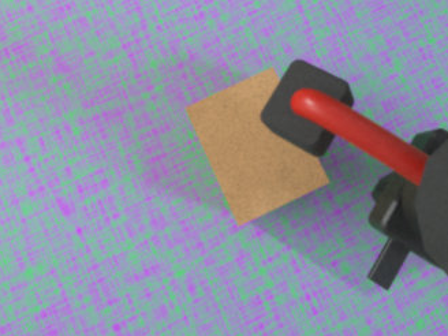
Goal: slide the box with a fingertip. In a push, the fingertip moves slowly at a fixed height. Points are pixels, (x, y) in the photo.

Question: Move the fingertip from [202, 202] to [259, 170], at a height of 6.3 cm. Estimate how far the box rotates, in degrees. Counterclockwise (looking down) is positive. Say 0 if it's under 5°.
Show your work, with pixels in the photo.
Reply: In the photo, it goes mostly right.
The center of mass is at [255, 146].
The push's line passes below the center of mass.
Pushing right, below the center of mass, turns it counterclockwise.
Answer: 26
